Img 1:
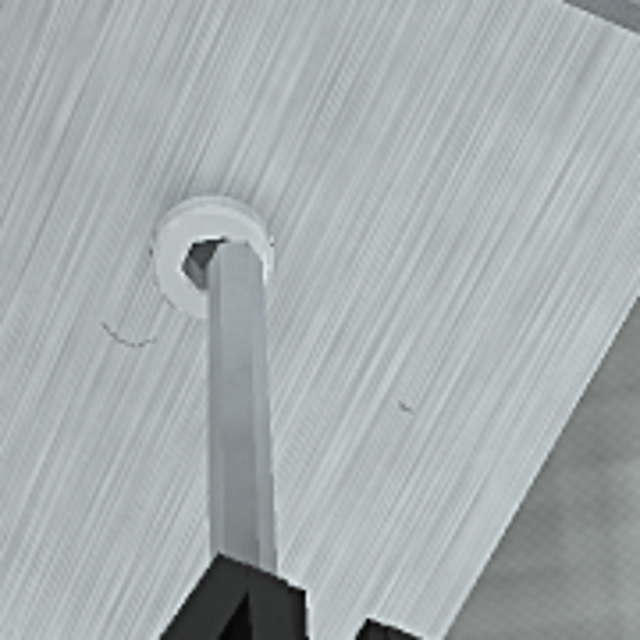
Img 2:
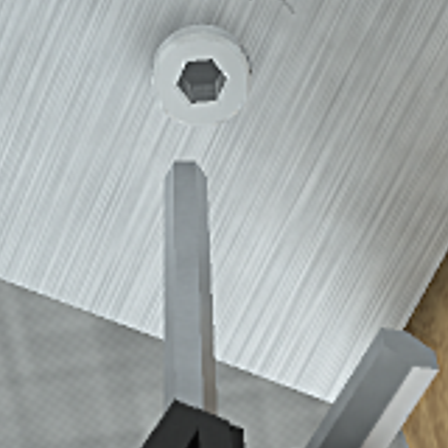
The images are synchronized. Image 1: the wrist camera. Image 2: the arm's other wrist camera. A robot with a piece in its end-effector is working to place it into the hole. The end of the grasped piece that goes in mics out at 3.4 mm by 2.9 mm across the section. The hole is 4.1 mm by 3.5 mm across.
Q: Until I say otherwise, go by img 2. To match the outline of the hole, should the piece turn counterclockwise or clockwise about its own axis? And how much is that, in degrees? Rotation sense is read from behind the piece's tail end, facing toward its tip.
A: Counterclockwise, 3°

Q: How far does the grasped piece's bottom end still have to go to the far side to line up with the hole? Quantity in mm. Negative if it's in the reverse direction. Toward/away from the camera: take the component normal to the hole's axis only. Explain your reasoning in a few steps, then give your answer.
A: Img 2: tip at x=185, y=177, hole at x=201, y=82
Img 1: tip at x=235, y=262, hole at x=212, y=266
Let g be the gap along the axis, d the offset away from img 2's camera, and s the offset to the right in img 2
s ≈ -1.6 mm
In img 2 it looks 7.1 mm out along the axis: 0.37 g + 0.93 d + 0.01 s = 7.1
In img 1 it looks -0.2 mm out along the axis: 0.41 g - 0.91 d + 0.03 s = -0.2
Solving: g = 8.8 mm, d = 4.1 mm
Answer: -4.1

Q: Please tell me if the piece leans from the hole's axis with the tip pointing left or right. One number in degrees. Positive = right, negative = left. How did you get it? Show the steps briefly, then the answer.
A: Tip at x=185, y=177
30 mm back along its center line: x=189, y=368
If it were straight, that would be at x=189, y=368
The difference has a component of 0.0 px right
At about 15.29 px/mm, that's 0.0 / 15.29 = 0.0 mm
Its tail end leans asin(0.0 / 30) = 0° that way
Answer: 0

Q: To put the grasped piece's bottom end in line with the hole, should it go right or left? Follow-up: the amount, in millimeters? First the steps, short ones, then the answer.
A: Tip at x=185, y=177, hole at x=201, y=82
Gap along the axis ≈ 8.8 mm
Pushed straight in, it lands at x=184, y=132
Its miss has a component of 19.2 px left
Scale that way ≈ 12.36 px/mm
Offset = 19.2 / 12.36 = 1.6 mm
Answer: Right, 1.6 mm

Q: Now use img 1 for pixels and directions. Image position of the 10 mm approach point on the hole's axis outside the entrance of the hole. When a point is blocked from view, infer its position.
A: x=212, y=334

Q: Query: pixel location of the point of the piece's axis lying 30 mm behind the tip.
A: x=241, y=506

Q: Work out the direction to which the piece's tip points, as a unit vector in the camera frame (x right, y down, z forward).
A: [0.01, -0.55, 0.83]

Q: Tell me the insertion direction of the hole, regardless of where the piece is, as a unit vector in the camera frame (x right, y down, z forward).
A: [0.01, -0.55, 0.83]

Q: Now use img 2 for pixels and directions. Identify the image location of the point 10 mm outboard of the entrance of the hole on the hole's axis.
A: x=203, y=132

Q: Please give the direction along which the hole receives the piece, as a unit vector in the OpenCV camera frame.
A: [0.01, -0.55, 0.83]

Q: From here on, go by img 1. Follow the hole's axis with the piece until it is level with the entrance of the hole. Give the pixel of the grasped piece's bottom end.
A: x=233, y=205

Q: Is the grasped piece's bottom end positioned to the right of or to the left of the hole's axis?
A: Right

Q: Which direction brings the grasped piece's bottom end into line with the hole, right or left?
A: Left
